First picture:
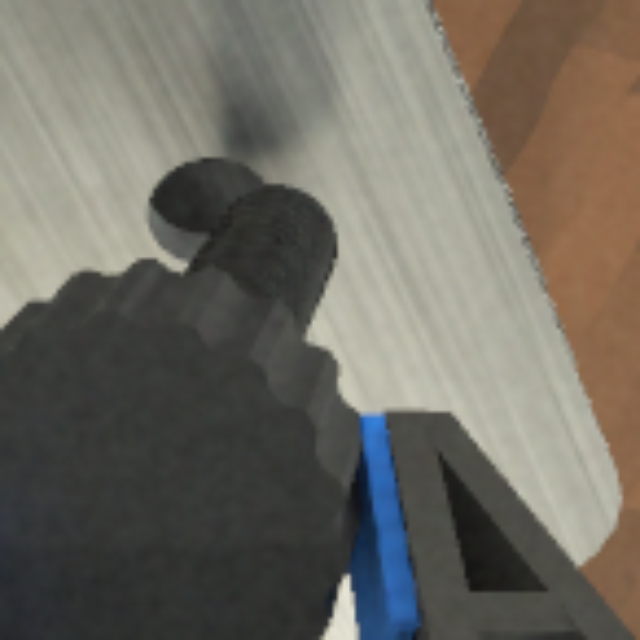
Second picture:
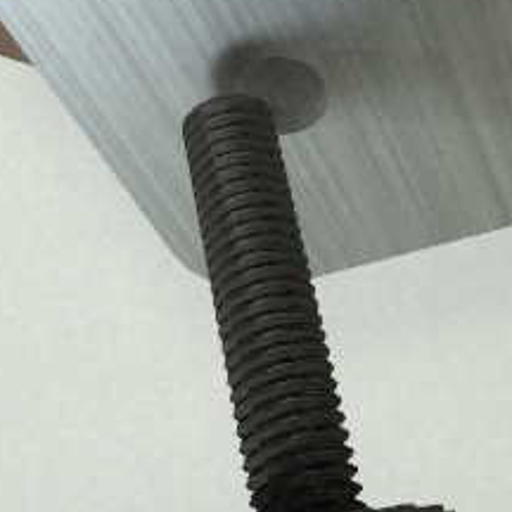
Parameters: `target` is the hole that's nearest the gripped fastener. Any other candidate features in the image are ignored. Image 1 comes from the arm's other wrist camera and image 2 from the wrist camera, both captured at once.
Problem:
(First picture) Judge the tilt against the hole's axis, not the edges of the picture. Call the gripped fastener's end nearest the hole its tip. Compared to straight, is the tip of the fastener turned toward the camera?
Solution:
No
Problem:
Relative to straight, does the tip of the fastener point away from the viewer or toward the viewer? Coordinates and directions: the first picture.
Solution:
away
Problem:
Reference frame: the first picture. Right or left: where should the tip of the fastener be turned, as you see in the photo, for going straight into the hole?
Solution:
left
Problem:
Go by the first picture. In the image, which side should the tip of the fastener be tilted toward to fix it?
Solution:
Left
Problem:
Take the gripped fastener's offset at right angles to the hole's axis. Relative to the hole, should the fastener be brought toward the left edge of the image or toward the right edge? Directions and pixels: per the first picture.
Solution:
It should be brought toward the left edge.
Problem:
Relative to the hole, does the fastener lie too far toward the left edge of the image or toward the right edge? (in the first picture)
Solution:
It lies too far toward the right edge.
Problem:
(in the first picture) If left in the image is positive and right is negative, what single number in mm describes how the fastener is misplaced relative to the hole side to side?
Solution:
-6.3 mm
